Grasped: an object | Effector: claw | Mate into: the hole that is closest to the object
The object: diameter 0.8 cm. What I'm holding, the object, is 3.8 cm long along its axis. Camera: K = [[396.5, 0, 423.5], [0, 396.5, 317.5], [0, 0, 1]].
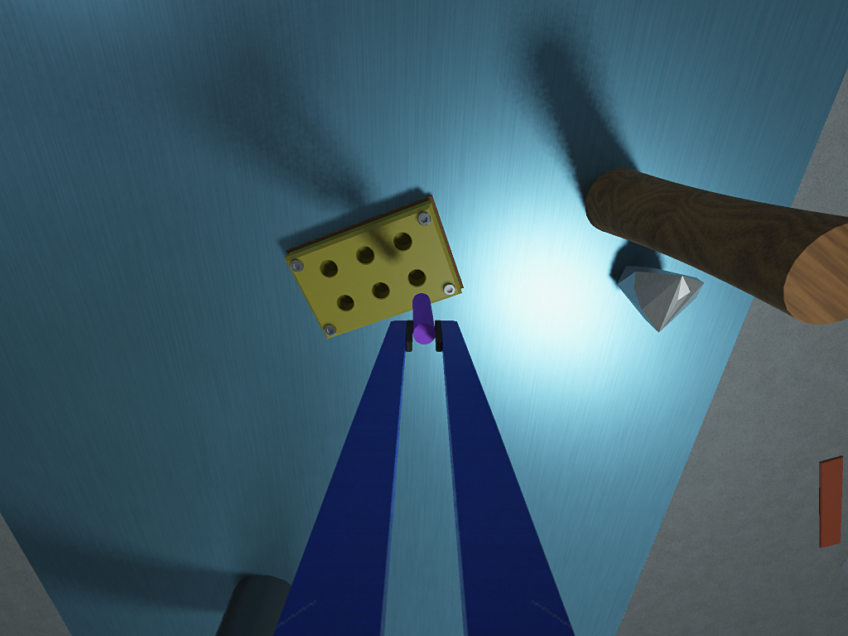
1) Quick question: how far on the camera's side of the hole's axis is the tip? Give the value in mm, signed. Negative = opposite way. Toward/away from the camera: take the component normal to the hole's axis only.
-0.4
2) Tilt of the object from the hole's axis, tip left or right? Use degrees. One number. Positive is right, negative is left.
-1.3
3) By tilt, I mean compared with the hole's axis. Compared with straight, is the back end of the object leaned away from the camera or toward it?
Toward the camera
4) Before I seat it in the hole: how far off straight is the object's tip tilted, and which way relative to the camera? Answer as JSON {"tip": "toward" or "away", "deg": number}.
{"tip": "away", "deg": 4.9}
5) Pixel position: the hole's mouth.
(416, 278)
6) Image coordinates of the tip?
(421, 301)
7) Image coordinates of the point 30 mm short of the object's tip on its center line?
(423, 325)
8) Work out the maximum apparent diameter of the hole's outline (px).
17 px
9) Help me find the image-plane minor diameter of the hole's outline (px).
16 px
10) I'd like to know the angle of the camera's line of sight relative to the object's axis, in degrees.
17.5°
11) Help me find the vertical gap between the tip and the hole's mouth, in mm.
31.1 mm
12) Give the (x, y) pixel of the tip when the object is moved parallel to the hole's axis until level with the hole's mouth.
(421, 278)
